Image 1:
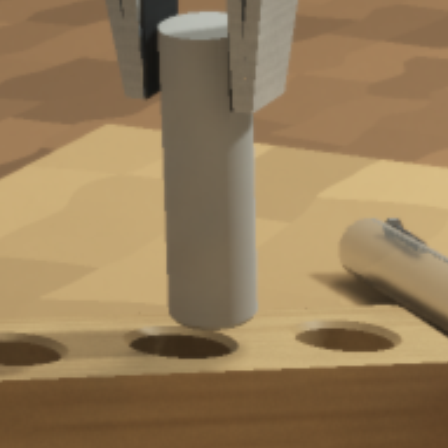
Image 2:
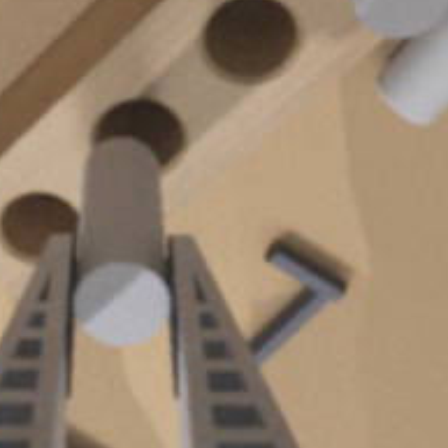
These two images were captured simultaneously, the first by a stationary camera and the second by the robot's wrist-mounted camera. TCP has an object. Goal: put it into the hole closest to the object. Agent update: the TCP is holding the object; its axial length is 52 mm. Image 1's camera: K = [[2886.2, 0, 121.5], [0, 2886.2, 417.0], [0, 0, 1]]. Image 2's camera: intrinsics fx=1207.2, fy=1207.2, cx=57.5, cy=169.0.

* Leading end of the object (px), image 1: (213, 314)
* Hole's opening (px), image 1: (180, 342)
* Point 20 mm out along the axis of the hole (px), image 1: (188, 230)
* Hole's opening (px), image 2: (139, 139)
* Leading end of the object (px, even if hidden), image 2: (121, 171)
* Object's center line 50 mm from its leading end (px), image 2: (121, 298)
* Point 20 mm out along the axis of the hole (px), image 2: (138, 195)
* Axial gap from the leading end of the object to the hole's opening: 4.5 mm
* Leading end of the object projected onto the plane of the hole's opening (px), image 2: (121, 158)
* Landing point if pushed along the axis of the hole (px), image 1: (211, 339)

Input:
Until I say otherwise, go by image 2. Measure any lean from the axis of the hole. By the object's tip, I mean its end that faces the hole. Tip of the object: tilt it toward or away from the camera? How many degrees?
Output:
Toward, 9°

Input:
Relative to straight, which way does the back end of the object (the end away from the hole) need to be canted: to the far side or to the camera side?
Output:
Far side

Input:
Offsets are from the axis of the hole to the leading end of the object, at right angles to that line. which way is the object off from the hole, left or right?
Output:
left

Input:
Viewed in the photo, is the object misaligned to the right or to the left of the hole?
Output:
Left

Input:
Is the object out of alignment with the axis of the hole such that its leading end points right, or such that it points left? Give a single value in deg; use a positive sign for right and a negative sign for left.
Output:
-1

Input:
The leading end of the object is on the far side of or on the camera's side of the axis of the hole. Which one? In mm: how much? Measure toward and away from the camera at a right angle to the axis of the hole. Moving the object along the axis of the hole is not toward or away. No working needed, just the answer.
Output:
Far side, 4.8 mm

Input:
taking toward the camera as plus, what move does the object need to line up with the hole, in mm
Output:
+4.8 mm

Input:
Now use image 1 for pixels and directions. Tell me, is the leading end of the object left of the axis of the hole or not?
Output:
No
